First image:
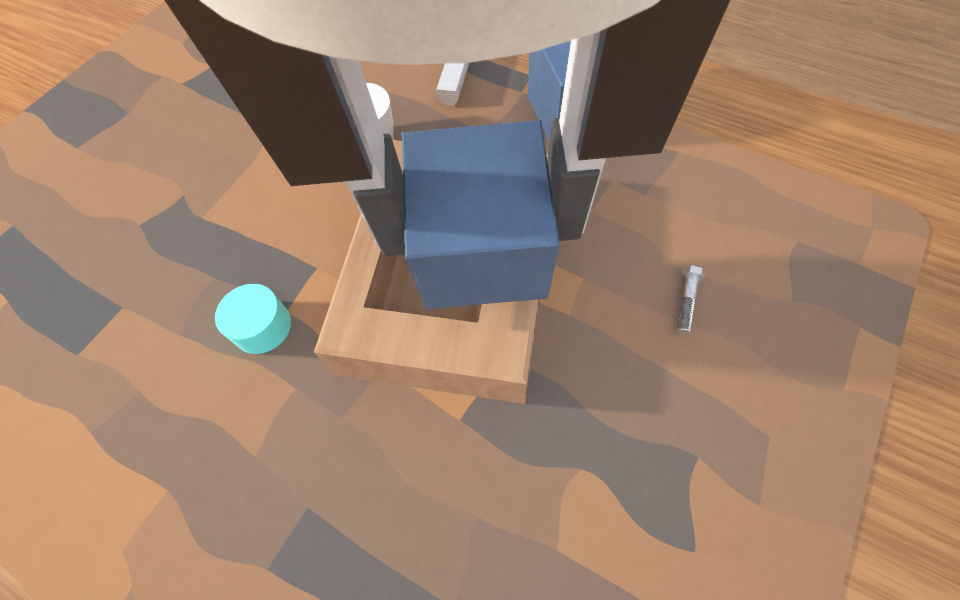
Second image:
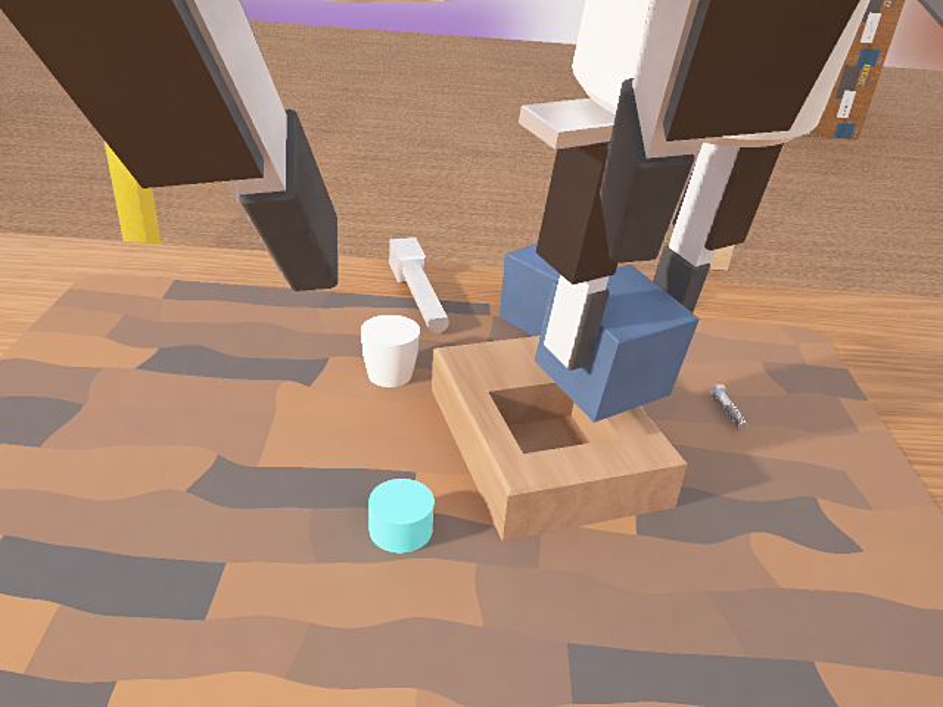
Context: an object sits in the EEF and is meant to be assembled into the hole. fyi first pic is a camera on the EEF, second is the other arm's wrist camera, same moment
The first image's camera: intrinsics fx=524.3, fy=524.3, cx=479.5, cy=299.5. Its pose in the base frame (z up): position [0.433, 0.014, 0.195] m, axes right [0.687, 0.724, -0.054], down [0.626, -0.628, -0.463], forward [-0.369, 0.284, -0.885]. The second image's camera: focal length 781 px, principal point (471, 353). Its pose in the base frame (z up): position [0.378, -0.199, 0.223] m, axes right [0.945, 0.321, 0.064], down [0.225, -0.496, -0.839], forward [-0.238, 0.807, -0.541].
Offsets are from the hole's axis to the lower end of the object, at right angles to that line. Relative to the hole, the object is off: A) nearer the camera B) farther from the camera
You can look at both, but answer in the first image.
A
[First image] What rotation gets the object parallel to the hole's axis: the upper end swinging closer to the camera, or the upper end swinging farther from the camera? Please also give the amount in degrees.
7° farther
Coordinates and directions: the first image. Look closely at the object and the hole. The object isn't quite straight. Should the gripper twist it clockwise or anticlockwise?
clockwise
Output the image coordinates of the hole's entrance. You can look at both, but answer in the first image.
(432, 264)
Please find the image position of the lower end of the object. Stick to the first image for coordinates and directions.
(482, 249)
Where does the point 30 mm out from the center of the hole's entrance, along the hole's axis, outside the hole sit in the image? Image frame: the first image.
(420, 217)
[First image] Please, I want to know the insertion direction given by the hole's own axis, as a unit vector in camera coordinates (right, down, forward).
[0.05, 0.46, 0.88]
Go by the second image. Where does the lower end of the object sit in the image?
(601, 379)
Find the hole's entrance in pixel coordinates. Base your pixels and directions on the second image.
(552, 414)
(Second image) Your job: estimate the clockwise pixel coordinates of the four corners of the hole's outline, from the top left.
(488, 391), (577, 379), (621, 438), (523, 454)
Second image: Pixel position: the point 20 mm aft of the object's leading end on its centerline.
(612, 341)
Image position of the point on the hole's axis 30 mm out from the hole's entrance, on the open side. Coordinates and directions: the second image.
(561, 354)
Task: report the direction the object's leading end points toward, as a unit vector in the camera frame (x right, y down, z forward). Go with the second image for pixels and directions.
[-0.13, 0.78, 0.62]
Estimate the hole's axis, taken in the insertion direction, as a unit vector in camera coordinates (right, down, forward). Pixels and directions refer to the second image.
[-0.06, 0.84, 0.54]
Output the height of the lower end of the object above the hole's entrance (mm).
15.4
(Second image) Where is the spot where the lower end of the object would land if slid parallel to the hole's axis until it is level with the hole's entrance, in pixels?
(595, 408)
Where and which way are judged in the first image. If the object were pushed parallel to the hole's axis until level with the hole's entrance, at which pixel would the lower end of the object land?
(484, 272)
